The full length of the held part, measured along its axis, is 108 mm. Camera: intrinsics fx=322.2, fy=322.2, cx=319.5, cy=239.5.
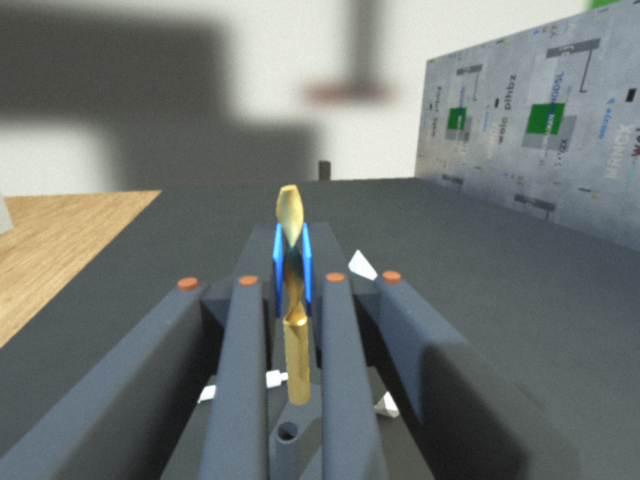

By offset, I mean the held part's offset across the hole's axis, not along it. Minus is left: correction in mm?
-6.5 mm
